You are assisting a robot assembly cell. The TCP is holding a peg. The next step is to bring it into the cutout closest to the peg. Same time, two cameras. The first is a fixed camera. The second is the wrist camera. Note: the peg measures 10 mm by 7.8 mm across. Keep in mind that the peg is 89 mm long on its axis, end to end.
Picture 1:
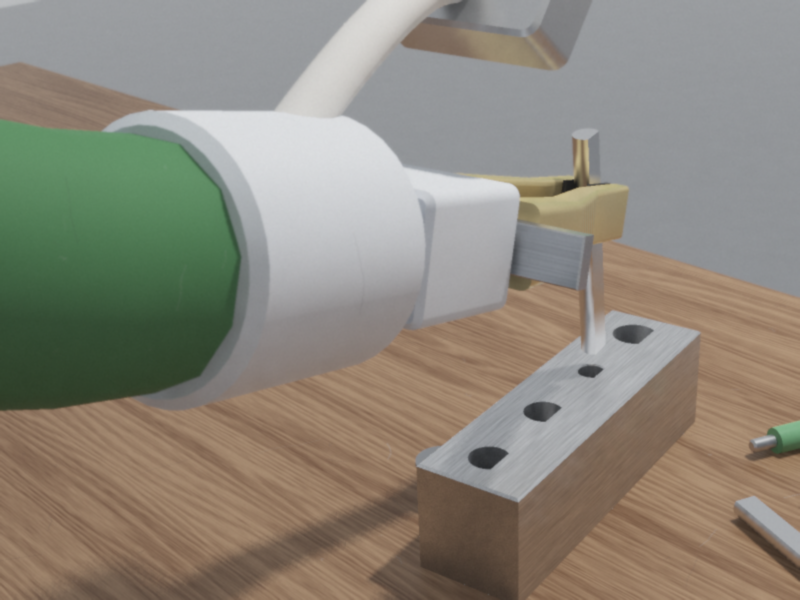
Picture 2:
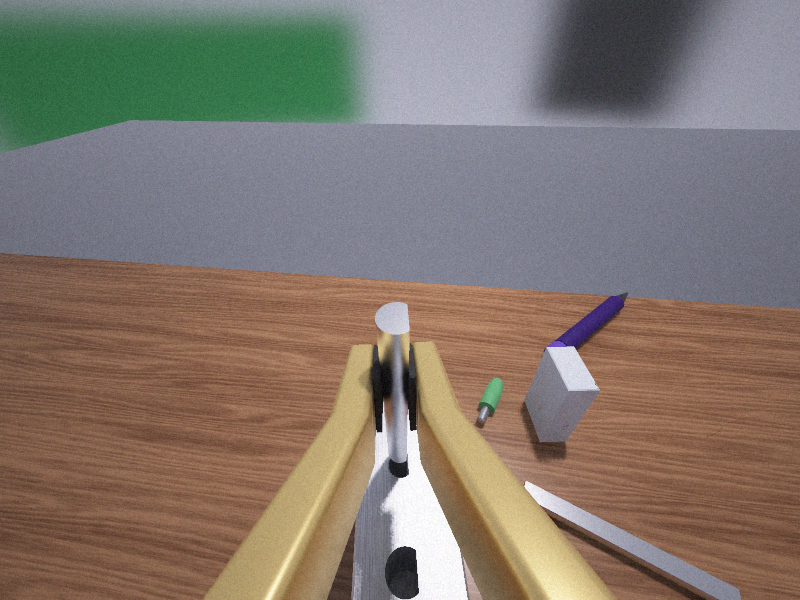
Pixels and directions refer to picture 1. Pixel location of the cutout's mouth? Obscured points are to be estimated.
(591,370)
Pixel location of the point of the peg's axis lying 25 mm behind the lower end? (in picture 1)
(592,291)
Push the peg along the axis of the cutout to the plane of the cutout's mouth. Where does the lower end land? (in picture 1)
(593,368)
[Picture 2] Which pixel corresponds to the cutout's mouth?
(400,464)
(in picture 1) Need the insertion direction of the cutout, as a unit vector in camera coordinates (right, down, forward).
[0.04, 0.91, 0.41]
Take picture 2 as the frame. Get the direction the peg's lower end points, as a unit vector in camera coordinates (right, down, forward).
[0.01, 0.69, 0.72]
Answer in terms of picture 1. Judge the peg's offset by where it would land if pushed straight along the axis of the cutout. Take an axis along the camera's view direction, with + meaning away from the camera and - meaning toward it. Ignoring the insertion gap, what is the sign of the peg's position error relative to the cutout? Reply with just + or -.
+
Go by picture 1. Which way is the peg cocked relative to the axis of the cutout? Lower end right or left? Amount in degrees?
3.0 degrees right
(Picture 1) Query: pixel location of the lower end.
(594,347)
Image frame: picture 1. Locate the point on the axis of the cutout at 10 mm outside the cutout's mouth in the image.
(592,347)
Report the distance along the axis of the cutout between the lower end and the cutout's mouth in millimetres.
9 mm
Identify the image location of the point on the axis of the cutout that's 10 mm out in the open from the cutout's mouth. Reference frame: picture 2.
(400,454)
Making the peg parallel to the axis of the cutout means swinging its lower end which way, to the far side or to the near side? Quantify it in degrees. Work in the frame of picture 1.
5.7 degrees to the near side
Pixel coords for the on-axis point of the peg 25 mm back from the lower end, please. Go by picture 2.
(399,427)
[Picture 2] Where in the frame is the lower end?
(399,450)
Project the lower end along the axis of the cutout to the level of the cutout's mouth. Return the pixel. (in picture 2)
(399,459)
